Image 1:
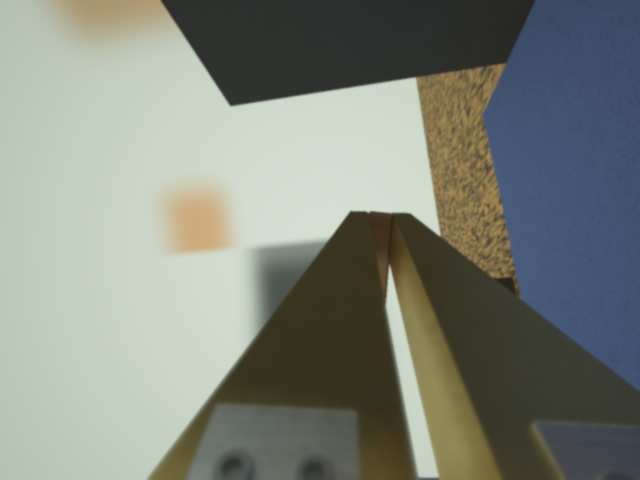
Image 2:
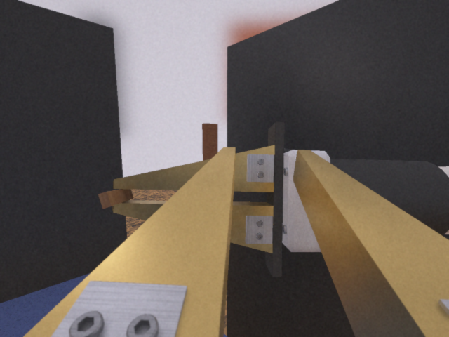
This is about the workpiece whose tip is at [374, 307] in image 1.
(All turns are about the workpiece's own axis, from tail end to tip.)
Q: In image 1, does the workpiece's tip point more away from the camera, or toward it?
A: away
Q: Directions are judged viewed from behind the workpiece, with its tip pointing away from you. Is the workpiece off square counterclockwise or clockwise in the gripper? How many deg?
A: 18° clockwise
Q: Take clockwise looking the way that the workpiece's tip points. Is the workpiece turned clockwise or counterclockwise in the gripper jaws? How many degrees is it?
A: 18° clockwise
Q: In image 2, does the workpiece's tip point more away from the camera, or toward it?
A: toward
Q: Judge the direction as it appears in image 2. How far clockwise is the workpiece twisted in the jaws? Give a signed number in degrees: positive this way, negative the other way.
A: -18
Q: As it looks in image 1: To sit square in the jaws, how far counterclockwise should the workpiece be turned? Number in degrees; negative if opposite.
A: 18
